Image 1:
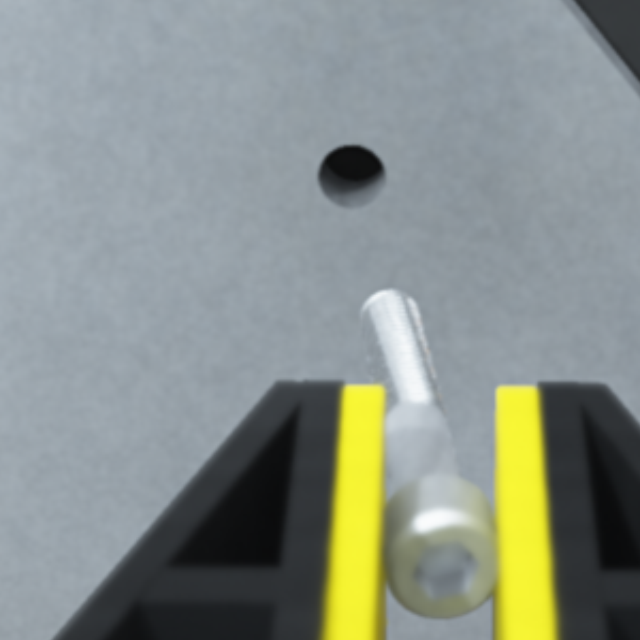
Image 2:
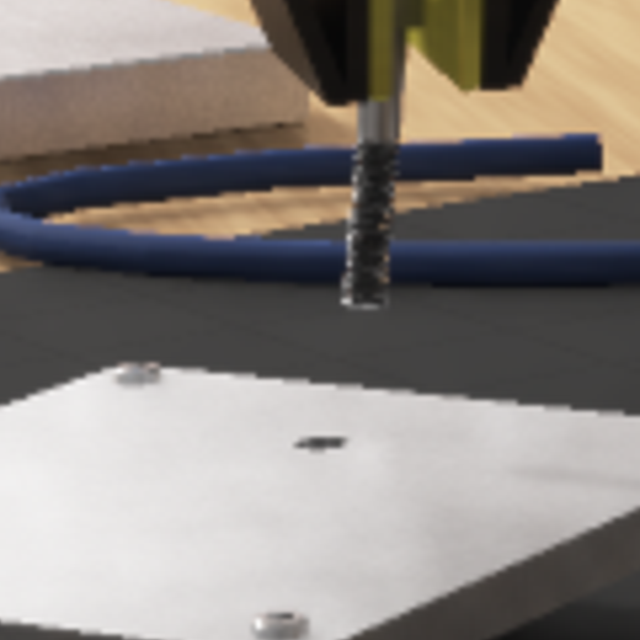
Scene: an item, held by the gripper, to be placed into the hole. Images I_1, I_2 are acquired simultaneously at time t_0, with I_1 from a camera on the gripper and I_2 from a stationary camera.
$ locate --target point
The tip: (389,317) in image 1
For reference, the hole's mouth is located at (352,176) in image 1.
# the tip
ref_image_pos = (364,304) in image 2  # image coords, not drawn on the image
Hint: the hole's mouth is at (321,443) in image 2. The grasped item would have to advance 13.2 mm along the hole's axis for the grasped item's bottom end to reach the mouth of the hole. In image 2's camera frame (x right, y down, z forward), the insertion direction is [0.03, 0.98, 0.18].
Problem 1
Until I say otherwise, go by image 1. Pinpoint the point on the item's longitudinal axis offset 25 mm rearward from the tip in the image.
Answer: (436,525)
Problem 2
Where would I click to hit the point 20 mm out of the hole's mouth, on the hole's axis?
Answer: (336,296)
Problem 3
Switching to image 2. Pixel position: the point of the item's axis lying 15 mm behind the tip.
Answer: (378,137)
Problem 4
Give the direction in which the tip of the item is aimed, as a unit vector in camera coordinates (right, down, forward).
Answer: [-0.09, 0.99, 0.14]
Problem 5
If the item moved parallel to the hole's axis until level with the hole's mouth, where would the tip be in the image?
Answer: (370,449)
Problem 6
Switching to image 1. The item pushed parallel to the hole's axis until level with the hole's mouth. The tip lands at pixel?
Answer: (394,237)
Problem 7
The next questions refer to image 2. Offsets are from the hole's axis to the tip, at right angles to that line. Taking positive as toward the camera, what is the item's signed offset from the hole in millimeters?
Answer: +3.5 mm
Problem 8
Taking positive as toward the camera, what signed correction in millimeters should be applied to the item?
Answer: -3.5 mm
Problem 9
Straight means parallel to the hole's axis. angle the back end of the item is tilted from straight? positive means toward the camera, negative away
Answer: -1.8°
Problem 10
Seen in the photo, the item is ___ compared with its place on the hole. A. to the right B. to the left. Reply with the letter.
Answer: A
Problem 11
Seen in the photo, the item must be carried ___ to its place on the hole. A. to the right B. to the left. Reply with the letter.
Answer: B
